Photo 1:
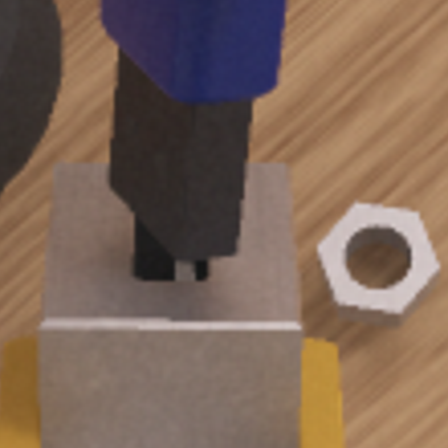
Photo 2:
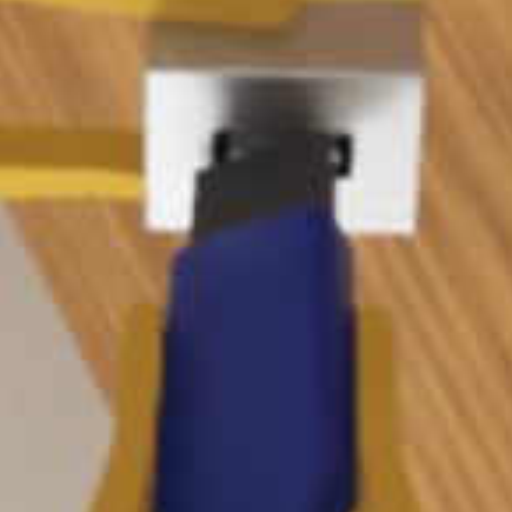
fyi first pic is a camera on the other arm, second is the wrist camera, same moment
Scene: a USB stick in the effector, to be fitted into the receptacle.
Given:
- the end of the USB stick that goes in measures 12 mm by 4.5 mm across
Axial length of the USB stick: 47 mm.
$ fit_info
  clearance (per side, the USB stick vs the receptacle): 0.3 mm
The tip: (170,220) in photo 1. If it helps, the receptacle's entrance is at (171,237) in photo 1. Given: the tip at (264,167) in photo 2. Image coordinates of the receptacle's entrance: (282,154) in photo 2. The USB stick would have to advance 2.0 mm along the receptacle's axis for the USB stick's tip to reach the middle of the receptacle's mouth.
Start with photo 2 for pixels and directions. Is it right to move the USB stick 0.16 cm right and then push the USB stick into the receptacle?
No. Tilt the USB stick's rear end 4.2° closer to the camera, pivoting on its tip. Roll it 24.5° clockwise, as seen from its rear end. Then make that move, and slide it straight in.

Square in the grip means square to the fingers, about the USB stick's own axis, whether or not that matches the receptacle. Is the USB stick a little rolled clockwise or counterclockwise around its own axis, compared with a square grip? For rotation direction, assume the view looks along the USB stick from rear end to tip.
Counterclockwise
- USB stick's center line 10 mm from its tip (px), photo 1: (183,85)
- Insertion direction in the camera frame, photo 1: [0.01, 0.88, 0.48]
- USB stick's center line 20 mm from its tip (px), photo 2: (260,319)
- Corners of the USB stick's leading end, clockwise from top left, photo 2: (192,169), (318,127), (338,164), (213,206)
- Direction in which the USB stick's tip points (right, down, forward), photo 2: [0.05, -0.64, 0.76]
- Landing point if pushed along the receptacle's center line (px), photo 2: (265,154)
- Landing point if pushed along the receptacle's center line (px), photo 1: (170,247)
